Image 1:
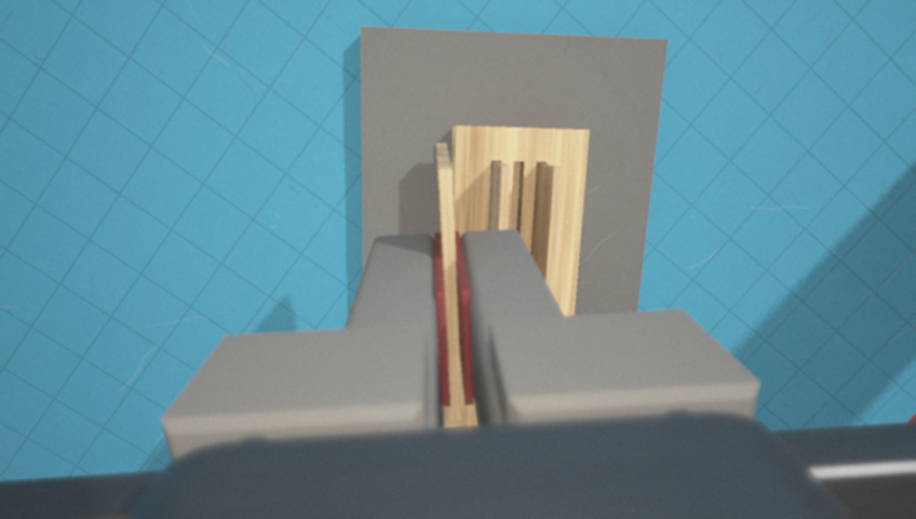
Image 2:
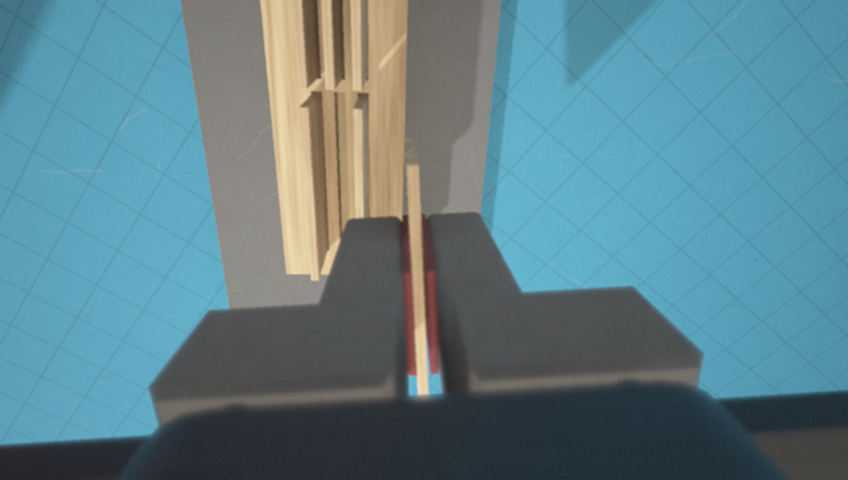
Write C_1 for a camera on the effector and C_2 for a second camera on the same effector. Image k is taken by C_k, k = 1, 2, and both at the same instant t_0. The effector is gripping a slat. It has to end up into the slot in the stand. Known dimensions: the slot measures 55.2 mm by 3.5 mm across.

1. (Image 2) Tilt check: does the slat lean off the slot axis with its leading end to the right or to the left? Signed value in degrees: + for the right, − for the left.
1

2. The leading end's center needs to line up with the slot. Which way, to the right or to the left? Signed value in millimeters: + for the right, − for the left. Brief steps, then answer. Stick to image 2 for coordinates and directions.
Leading end at [413, 234], slot at [342, 177]
Gap along the axis ≈ 30.8 mm
Pushed straight in, it lands at [411, 195]
Its miss has a component of 70.6 px to the right
Scale that way ≈ 2.98 px/mm
Offset = 70.6 / 2.98 = 23.7 mm
Final answer: -23.7

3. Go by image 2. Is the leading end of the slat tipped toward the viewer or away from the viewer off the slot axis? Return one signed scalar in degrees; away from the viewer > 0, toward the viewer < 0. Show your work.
Leading end at [413, 234]
30 mm back along its center line: [417, 277]
If it were straight, that would be at [416, 290]
The difference has a component of 12.8 px toward the viewer
At about 3.78 px/mm, that's 12.8 / 3.78 = 3.4 mm
Its tail end leans asin(3.4 / 30) = 7° that way, so its leading end points away from the viewer
Final answer: 7

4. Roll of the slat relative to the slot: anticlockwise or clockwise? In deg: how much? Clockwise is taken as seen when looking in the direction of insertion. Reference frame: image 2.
anticlockwise, 4 degrees

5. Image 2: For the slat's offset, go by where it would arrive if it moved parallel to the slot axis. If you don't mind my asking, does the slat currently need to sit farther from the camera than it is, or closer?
closer

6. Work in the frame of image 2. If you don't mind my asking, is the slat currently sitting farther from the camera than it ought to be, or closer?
farther
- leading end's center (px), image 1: [446, 247]
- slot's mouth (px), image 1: [514, 247]
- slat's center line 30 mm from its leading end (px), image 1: [450, 292]
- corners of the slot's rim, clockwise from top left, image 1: [513, 160], [524, 161], [515, 327], [504, 327]
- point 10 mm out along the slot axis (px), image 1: [519, 254]
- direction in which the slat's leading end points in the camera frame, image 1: [-0.05, -0.34, 0.94]
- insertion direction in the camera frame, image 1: [-0.05, -0.23, 0.97]
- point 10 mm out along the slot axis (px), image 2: [339, 187]
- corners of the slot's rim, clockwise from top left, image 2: [334, 91], [345, 92], [349, 250], [340, 250]
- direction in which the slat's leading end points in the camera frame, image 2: [-0.05, -0.34, 0.94]
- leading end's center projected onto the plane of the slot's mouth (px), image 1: [443, 228]
